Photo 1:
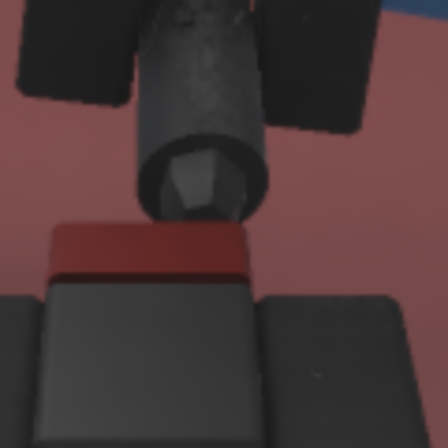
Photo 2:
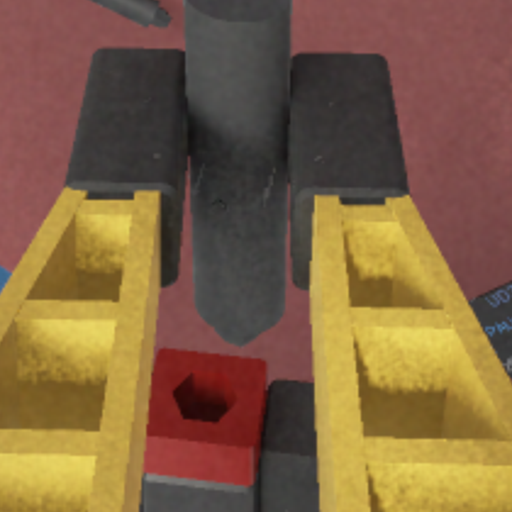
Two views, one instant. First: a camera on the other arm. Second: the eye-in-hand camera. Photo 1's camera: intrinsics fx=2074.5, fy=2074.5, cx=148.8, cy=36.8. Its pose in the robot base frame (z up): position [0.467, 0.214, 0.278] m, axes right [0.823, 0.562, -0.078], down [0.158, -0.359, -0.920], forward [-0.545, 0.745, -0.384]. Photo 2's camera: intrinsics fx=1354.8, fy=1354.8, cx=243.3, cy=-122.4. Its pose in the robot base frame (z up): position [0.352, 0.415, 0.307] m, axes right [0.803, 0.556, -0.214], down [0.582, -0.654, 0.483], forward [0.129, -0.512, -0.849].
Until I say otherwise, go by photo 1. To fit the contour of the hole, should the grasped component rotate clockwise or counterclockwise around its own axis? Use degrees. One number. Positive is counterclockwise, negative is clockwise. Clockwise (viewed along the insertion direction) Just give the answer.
+15.4
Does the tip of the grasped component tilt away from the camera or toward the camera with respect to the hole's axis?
Away
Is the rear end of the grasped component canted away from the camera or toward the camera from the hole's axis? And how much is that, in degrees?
Toward, 3.1 degrees
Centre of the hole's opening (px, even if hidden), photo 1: [149, 301]
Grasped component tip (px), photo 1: [204, 224]
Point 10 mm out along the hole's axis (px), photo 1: [149, 223]
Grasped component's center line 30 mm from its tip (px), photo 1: [195, 23]
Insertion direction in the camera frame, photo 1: [0.00, 0.40, -0.92]
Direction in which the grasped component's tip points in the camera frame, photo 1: [0.00, 0.45, -0.89]
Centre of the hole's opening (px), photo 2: [204, 396]
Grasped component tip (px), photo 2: [239, 333]
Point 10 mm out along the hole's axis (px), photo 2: [203, 330]
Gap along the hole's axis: 10.0 mm
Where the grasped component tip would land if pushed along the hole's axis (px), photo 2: [239, 399]
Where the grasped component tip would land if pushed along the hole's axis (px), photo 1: [208, 302]
